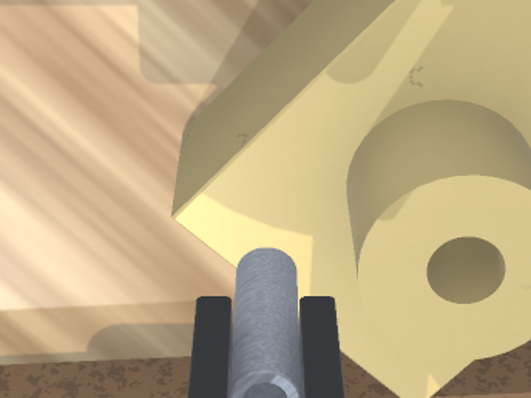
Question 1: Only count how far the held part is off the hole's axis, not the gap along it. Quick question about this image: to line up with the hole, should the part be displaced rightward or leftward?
It should be displaced rightward.
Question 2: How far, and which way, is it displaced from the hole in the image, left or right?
19 mm left
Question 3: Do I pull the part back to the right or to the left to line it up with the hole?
right
